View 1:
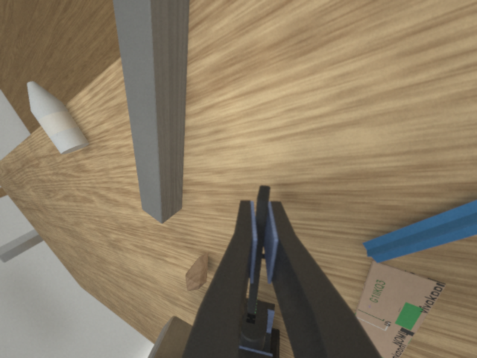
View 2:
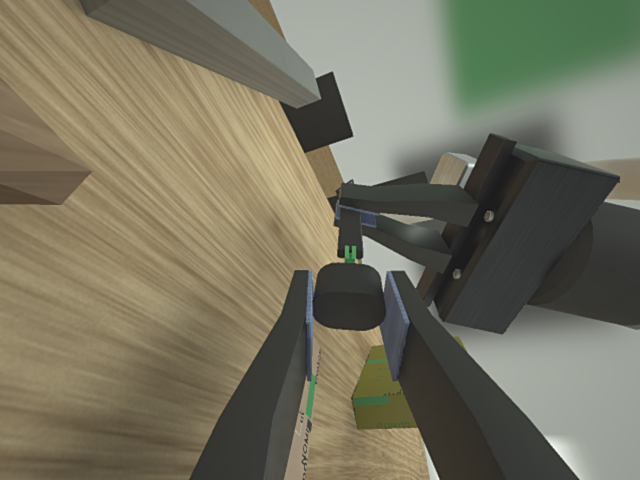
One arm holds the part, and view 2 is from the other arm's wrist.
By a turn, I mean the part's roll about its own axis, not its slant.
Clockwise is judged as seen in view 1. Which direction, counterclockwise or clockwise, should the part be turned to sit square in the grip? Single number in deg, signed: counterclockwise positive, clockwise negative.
11
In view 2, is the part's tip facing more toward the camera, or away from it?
toward
